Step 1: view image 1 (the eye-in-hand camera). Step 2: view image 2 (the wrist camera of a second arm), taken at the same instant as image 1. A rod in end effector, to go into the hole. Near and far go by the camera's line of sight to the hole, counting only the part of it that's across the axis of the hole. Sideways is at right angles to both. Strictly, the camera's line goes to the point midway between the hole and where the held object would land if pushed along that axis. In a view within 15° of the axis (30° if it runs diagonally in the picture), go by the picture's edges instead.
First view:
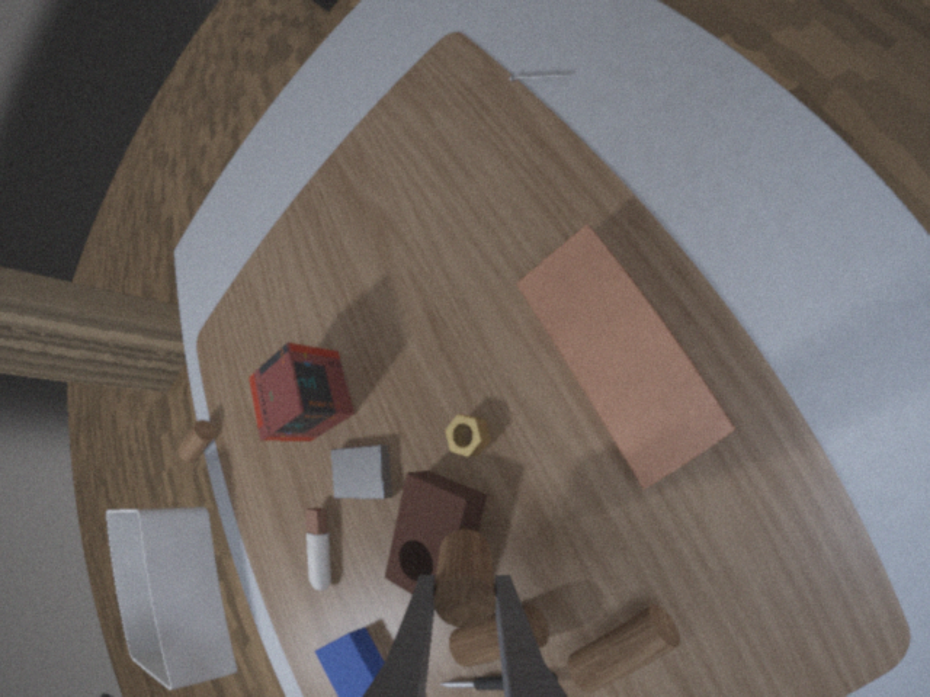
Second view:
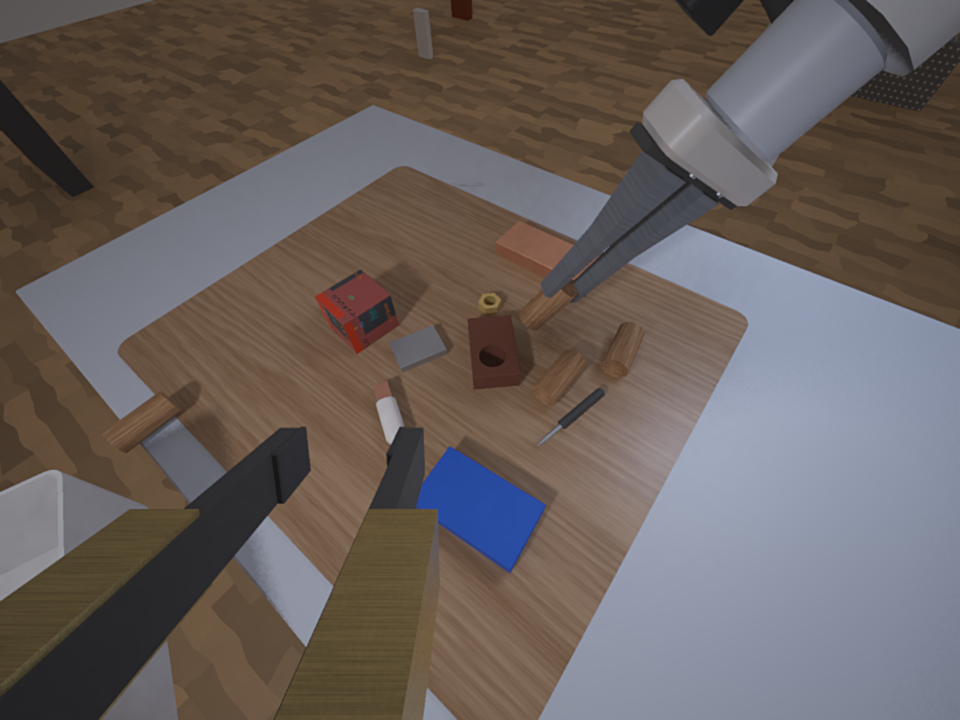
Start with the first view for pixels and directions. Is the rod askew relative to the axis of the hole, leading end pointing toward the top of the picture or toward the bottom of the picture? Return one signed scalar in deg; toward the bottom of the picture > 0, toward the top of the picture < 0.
-22
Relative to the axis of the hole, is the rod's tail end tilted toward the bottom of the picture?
Yes
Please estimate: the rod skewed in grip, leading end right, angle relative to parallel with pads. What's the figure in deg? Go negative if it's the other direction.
0
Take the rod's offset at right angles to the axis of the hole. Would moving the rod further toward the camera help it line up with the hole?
No
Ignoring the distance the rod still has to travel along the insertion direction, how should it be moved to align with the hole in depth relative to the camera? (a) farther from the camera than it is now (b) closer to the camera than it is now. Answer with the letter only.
a
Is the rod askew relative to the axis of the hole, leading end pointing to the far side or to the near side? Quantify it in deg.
Far side, 28°
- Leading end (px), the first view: [465, 552]
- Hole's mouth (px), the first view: [415, 561]
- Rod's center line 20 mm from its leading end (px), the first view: [465, 571]
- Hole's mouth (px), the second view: [492, 355]
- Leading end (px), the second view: [529, 319]
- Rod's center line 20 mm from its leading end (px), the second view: [544, 305]
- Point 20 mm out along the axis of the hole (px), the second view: [492, 341]
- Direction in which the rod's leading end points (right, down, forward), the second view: [-0.54, 0.52, 0.66]
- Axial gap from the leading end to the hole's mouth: 14 mm
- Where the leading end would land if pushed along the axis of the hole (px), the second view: [528, 329]
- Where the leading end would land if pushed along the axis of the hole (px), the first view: [480, 546]
